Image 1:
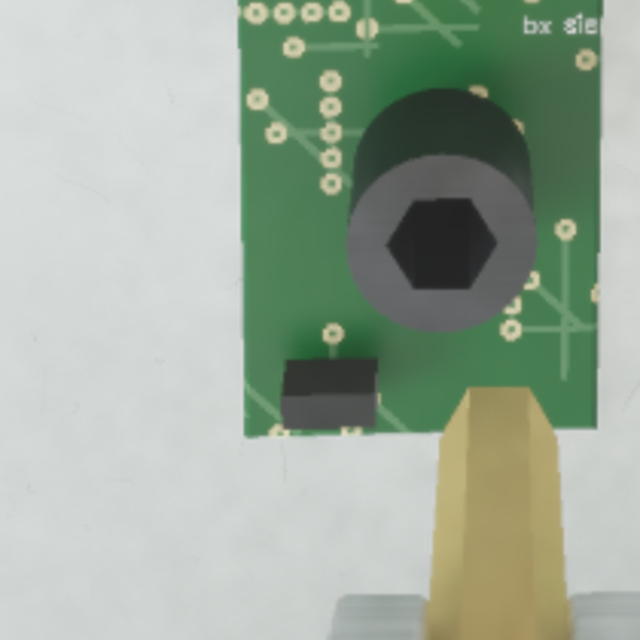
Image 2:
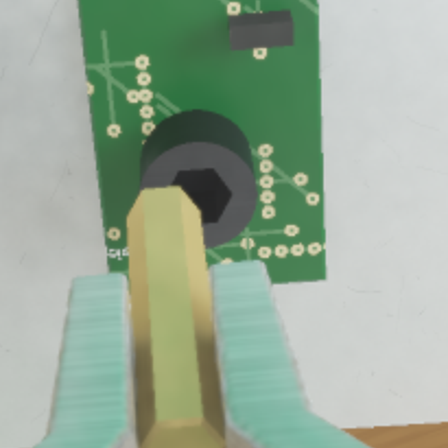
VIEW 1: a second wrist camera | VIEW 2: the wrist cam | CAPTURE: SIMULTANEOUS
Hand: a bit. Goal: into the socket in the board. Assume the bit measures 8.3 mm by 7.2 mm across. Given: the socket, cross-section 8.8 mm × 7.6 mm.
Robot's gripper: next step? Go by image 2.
Swing the bit's tail end 2 deg left and 8 deg toward the camera, pivoting on its tip. Move the bit 4.3 mm right and 5.3 mm away from the camera. Then slide it straight in.
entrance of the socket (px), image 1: (442, 244)
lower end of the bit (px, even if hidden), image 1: (498, 434)
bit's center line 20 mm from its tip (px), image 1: (498, 607)
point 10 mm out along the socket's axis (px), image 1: (442, 320)
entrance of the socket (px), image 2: (198, 197)
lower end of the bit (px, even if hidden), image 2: (163, 212)
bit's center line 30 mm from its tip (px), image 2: (177, 383)
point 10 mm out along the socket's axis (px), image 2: (200, 232)
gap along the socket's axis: 15.2 mm
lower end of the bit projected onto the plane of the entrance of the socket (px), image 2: (162, 159)
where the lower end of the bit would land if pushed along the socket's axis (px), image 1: (493, 308)
